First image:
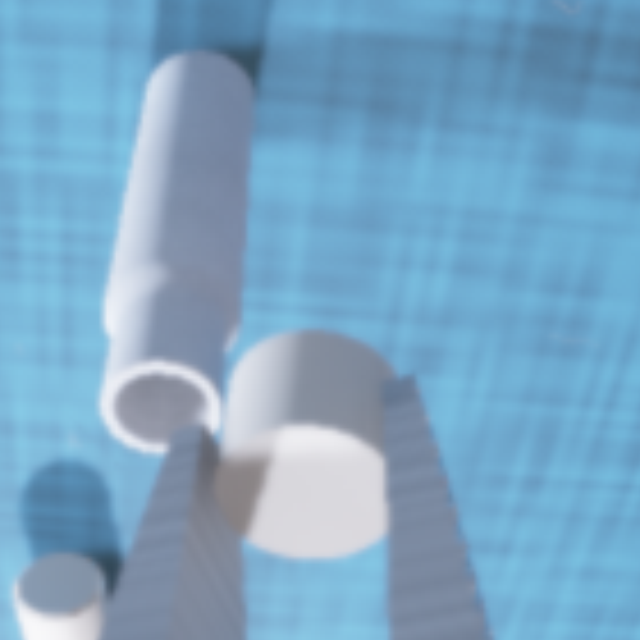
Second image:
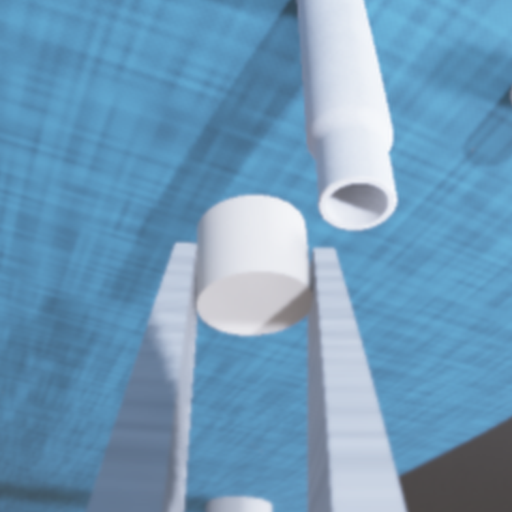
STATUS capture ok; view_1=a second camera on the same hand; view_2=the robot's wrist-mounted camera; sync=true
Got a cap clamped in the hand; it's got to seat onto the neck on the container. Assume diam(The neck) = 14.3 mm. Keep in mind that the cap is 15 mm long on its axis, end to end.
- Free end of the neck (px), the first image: (161,409)
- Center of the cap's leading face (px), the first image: (317,395)
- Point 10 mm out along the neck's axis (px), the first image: (154,468)
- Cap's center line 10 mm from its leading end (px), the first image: (310,458)
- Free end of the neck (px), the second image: (357,204)
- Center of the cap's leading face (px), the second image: (250,231)
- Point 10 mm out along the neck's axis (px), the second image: (362,248)
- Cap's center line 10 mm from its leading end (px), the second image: (253,277)
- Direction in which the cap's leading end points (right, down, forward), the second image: [-0.04, -0.80, 0.60]
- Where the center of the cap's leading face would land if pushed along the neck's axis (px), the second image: (251,206)
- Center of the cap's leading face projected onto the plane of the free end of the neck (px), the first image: (316,361)
